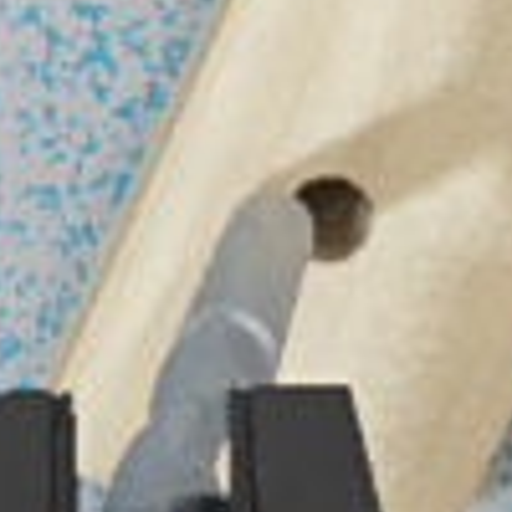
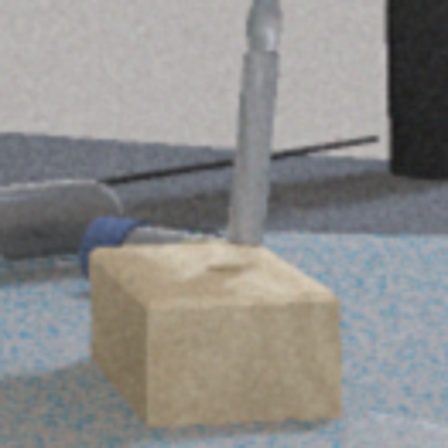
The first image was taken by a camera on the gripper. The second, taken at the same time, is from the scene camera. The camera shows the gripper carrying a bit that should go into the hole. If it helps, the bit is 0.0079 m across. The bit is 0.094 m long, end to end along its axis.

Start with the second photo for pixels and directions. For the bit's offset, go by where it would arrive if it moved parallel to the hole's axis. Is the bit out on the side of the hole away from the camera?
Yes

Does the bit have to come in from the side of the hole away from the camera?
Yes

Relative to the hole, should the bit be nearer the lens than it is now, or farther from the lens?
Nearer

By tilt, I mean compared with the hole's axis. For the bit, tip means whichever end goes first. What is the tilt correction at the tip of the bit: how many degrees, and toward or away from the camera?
5° away from the camera

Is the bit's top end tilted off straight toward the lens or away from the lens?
Away from the lens, 5 degrees.

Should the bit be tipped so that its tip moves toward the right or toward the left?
Its tip should move toward the right.

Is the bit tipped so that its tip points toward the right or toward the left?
Its tip points toward the left.

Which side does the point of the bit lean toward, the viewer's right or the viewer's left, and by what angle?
The viewer's left, 6°

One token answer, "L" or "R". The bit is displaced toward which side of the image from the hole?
R

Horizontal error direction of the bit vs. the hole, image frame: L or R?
R
